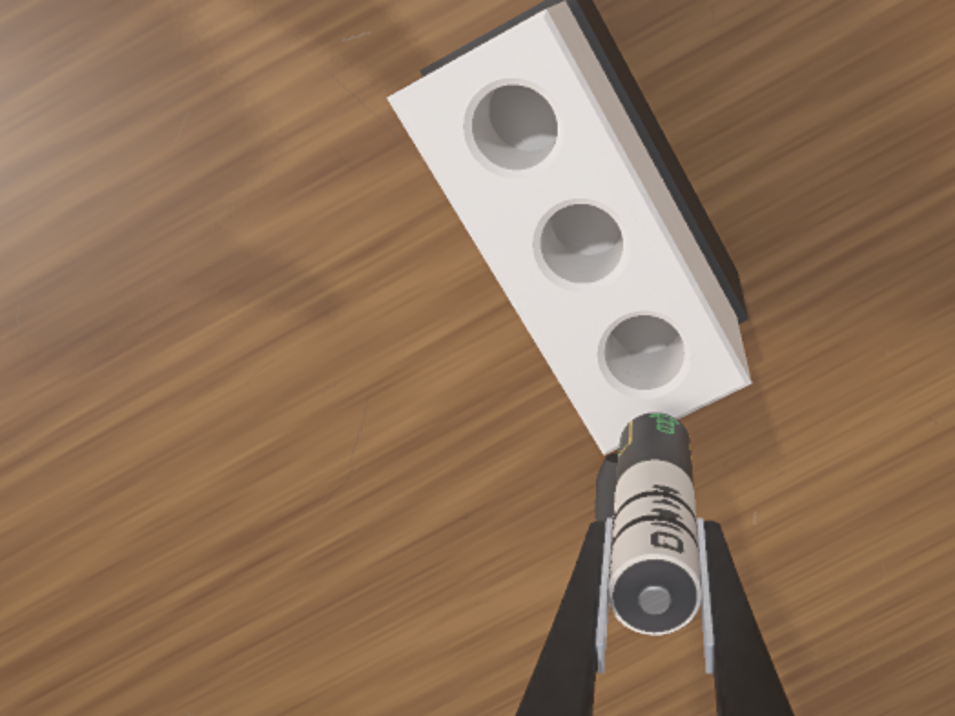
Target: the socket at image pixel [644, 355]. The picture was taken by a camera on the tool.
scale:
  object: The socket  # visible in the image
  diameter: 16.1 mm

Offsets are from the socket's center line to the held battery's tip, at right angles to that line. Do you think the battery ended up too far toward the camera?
No
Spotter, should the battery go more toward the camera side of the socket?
Yes
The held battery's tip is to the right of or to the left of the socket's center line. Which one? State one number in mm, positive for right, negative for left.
+2.3
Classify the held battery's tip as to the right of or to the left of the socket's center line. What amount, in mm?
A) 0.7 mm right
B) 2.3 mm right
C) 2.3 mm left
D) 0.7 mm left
B
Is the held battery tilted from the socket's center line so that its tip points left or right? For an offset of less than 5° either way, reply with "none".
none
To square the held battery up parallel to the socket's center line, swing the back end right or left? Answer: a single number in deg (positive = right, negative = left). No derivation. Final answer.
0.0
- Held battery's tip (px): (654, 444)
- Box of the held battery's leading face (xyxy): [619, 411, 690, 476]
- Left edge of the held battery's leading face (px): (619, 443)
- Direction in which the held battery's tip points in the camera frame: [0.00, -0.28, 0.96]
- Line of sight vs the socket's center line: 22.1°
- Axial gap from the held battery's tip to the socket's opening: 3.6 mm
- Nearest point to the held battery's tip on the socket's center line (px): (644, 362)
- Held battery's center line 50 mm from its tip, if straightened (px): (654, 596)
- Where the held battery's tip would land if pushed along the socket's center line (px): (654, 436)
